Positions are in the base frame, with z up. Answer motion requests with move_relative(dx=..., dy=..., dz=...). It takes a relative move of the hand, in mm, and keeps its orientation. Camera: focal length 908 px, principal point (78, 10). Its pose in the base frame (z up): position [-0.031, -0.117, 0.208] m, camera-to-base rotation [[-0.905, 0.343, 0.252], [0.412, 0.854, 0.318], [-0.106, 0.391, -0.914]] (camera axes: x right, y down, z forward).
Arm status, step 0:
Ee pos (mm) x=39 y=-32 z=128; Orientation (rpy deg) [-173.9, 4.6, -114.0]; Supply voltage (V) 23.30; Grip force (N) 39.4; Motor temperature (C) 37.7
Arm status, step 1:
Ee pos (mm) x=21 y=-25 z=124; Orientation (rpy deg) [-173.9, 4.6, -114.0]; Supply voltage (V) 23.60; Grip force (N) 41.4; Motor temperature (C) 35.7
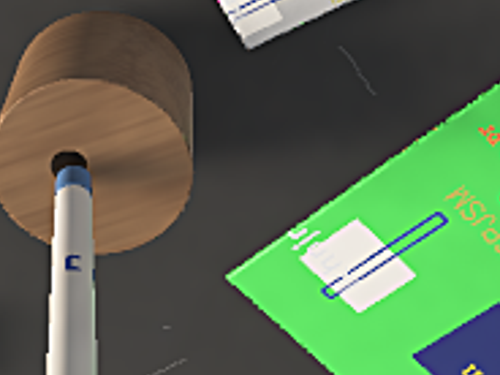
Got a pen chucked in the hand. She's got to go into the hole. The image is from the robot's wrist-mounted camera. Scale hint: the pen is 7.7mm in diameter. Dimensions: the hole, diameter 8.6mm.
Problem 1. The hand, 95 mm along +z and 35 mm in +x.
move_relative(dx=35, dy=0, dz=95)
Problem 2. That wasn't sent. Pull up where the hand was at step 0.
x=39 y=-32 z=128
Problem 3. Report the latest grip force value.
41.4 N
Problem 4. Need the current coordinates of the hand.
x=21 y=-25 z=124
